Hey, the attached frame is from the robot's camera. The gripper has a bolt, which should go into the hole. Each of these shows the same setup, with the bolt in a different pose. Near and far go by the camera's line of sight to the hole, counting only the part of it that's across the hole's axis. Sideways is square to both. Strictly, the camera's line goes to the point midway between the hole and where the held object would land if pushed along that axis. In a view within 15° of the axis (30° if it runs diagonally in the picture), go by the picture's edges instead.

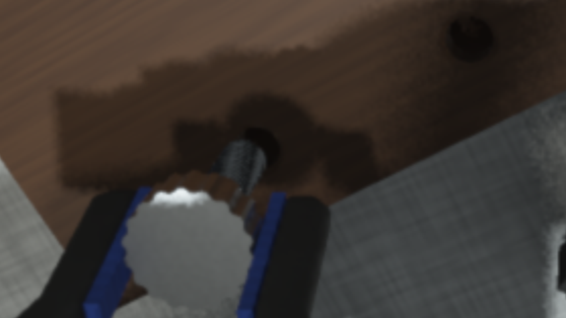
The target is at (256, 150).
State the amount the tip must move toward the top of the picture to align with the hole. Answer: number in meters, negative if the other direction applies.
-0.0034

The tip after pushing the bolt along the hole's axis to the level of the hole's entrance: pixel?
(267, 129)

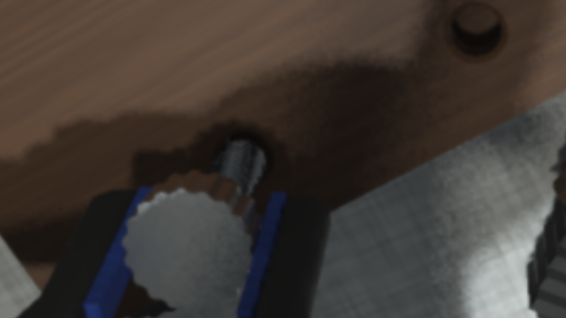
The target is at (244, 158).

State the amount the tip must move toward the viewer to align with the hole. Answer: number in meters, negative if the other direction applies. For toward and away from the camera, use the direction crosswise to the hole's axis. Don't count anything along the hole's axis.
+0.0001

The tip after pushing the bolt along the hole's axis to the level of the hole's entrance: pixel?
(244, 159)

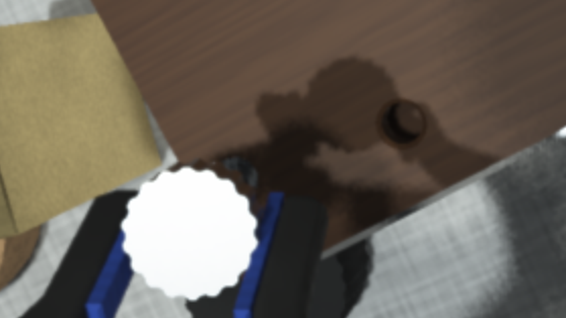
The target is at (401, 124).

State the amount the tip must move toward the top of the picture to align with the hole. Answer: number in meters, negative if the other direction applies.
+0.0030

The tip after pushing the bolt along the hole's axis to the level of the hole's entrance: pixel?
(297, 140)

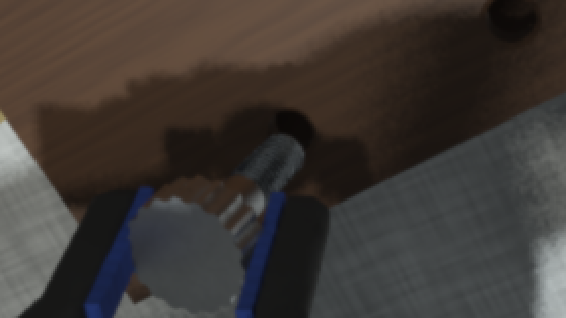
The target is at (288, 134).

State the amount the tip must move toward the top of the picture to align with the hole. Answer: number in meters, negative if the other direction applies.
-0.0008

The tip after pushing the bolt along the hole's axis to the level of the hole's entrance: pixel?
(299, 129)

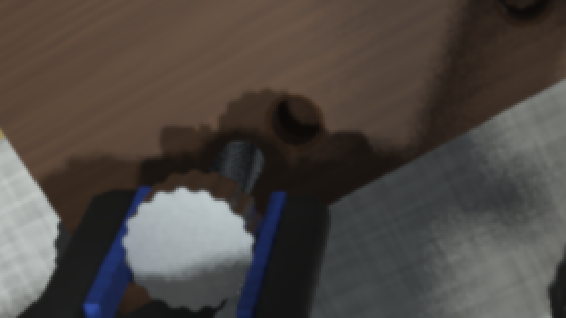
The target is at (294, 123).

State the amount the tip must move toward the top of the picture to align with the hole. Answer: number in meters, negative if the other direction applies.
+0.0041

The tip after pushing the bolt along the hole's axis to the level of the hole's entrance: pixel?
(247, 152)
